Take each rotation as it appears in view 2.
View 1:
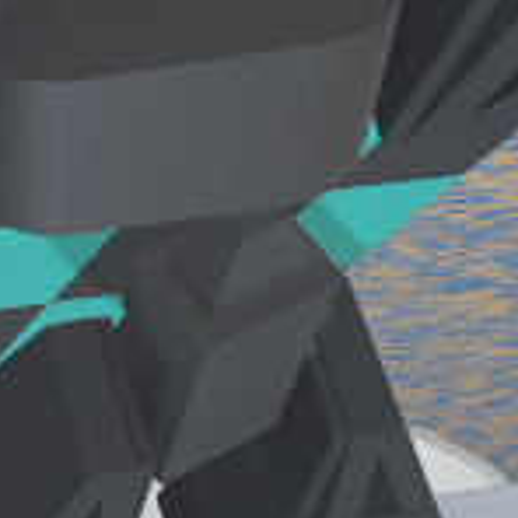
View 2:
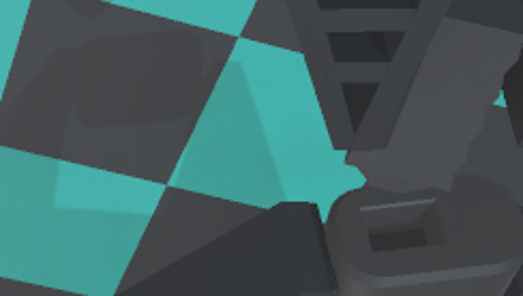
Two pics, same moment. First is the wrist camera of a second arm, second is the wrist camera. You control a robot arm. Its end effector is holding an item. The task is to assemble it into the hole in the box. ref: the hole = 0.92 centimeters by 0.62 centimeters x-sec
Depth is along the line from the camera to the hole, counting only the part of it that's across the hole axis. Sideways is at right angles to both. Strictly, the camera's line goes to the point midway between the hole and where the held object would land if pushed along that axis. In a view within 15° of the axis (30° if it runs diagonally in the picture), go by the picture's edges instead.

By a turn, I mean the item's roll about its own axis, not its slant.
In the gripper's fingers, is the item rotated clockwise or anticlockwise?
Clockwise
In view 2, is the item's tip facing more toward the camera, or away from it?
Away
